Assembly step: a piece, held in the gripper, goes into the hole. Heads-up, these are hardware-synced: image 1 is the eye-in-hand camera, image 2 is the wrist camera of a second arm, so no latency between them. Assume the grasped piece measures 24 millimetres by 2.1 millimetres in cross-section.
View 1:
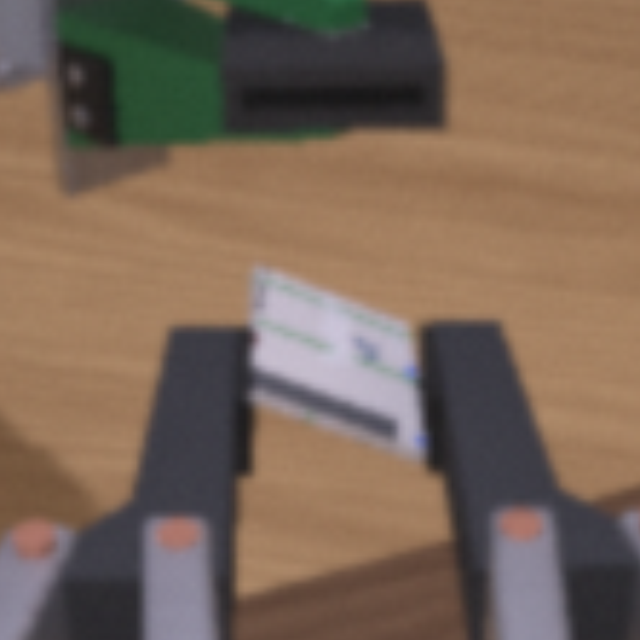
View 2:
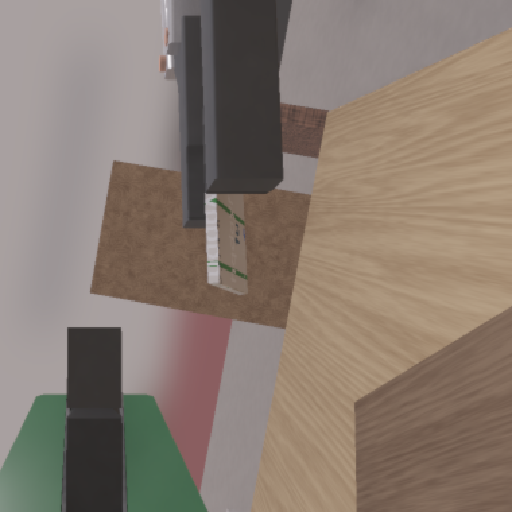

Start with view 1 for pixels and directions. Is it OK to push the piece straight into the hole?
Not yet. Turn the piece 25.4° anticlockwise, as seen from its rear end. Move the piece 0.27 cm to the right and 2.72 cm toward the viewer. Then guide it straight in.
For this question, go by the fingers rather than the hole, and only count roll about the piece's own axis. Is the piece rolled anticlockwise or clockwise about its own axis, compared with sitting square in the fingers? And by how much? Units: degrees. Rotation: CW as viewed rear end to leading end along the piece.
25.4° clockwise
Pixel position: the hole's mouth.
(334, 99)
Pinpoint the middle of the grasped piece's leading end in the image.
(330, 300)
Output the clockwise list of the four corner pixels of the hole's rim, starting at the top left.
(245, 92), (423, 88), (422, 107), (246, 111)
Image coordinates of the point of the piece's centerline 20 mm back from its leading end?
(335, 375)
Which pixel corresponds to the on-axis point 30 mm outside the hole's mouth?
(343, 189)
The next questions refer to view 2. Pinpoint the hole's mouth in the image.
(94, 330)
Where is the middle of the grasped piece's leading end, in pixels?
(229, 289)
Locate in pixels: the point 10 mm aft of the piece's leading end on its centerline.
(227, 241)
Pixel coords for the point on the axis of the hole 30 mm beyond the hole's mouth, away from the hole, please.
(95, 187)
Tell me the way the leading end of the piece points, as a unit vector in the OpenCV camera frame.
[0.00, 0.98, -0.20]
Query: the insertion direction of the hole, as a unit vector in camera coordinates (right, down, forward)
[0.00, 0.98, -0.20]
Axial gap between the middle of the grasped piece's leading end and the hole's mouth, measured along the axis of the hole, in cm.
0.82 cm
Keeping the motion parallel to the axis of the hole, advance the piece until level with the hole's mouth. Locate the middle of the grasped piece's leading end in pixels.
(231, 330)
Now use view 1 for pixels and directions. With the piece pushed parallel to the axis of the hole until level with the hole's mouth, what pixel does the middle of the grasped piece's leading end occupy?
(329, 273)
